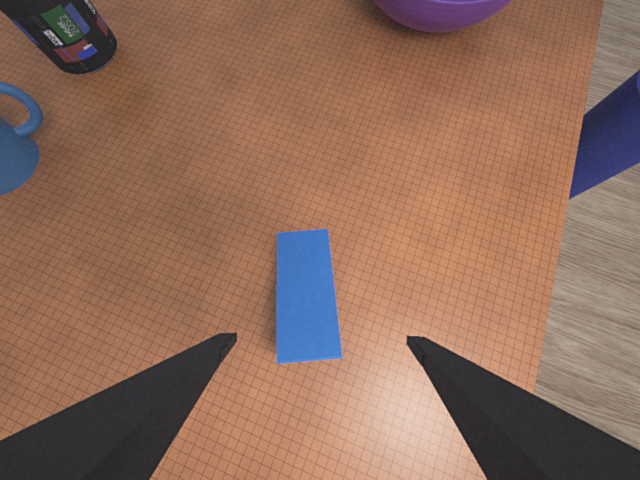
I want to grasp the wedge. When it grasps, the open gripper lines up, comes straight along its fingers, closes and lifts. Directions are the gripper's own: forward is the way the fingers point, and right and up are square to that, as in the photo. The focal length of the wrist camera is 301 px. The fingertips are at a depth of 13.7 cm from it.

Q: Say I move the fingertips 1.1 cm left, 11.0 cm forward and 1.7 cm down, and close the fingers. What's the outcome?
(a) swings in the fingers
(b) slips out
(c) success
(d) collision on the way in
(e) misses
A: b

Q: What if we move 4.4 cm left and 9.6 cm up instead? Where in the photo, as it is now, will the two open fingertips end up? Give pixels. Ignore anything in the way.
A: [137, 122] and [312, 124]

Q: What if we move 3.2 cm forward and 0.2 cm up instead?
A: [253, 311] and [390, 313]

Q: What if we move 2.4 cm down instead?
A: [237, 386] and [404, 389]

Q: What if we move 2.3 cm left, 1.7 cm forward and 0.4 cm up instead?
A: [201, 315] and [351, 317]

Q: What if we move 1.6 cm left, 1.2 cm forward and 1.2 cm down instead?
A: [211, 350] and [365, 353]

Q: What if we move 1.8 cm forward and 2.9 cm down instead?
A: [247, 378] and [394, 381]

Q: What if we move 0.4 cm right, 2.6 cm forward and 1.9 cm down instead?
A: [258, 353] and [400, 356]
